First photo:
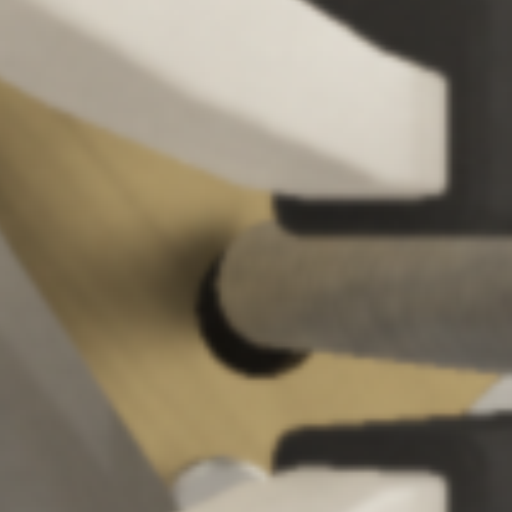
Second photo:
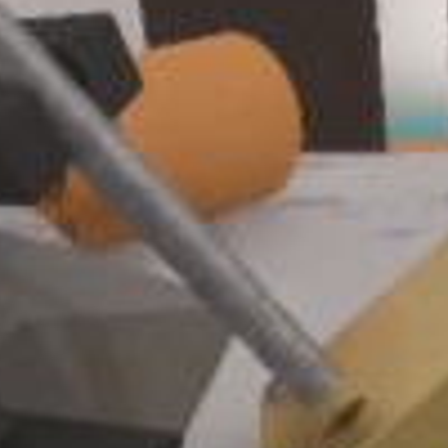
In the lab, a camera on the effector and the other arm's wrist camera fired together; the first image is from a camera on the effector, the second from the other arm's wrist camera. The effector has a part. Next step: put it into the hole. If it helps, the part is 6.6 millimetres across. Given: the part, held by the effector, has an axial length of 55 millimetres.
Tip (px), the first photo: (279, 283)
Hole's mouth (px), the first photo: (263, 308)
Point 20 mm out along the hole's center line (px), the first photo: (418, 318)
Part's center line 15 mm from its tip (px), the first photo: (404, 293)
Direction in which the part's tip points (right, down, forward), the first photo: [-0.53, -0.02, 0.85]
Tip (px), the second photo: (324, 389)
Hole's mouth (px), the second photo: (344, 418)
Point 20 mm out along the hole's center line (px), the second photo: (232, 301)
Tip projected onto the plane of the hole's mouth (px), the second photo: (345, 412)
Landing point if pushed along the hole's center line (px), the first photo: (250, 281)

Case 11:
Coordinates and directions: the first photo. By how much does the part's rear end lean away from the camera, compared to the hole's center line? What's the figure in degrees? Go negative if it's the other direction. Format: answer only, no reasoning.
2

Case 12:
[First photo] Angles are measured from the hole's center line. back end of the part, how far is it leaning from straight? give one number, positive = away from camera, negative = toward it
+2°

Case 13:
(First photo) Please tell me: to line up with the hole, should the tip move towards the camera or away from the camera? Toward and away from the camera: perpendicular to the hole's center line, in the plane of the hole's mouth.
Away

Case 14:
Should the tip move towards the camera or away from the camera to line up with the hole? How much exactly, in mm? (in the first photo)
0.8 mm away
